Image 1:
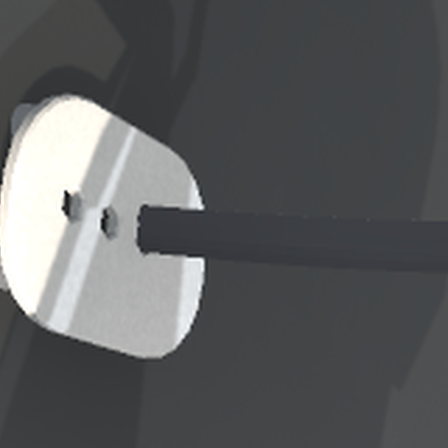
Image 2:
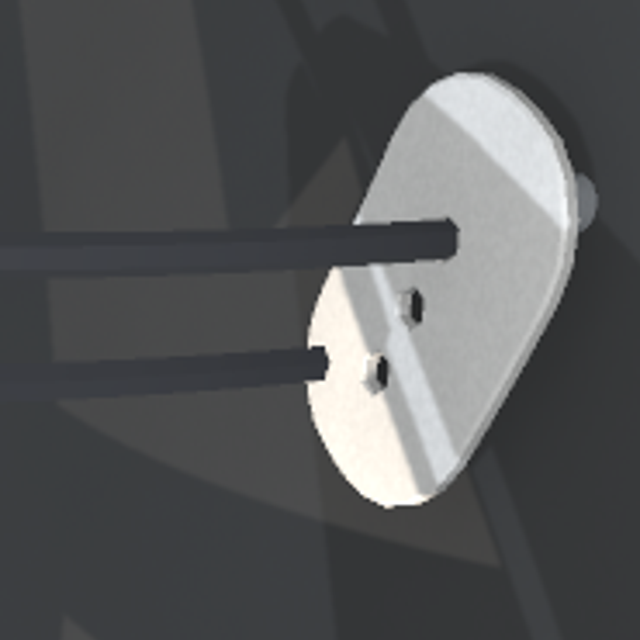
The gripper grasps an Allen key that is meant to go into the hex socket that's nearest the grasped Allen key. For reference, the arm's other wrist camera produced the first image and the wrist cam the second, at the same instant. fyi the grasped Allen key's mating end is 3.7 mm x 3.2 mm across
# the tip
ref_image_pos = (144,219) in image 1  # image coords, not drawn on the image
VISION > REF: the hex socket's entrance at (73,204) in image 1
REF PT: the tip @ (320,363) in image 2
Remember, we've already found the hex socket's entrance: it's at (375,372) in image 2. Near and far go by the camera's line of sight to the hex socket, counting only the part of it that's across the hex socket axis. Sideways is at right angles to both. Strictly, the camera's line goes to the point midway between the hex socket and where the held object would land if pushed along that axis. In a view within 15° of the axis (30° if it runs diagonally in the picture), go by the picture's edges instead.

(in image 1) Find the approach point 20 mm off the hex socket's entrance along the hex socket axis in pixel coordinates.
(230,218)

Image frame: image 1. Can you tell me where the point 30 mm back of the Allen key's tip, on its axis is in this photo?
(400,235)

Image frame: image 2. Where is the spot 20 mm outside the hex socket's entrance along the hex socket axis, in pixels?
(201,388)

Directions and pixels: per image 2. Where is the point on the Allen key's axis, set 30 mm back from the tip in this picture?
(30,382)

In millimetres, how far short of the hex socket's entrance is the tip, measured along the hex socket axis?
8 mm

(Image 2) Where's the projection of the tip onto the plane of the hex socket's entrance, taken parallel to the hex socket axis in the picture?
(387,356)

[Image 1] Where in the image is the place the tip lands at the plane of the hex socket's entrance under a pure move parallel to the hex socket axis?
(84,213)

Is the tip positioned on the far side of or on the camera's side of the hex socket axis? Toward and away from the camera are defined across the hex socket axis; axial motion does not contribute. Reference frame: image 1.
far side

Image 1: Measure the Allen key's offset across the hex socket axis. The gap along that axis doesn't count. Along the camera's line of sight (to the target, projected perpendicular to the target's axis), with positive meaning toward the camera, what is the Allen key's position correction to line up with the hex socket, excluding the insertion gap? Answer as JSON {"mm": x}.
{"mm": 2}

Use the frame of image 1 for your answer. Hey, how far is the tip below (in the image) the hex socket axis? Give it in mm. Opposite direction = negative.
+1
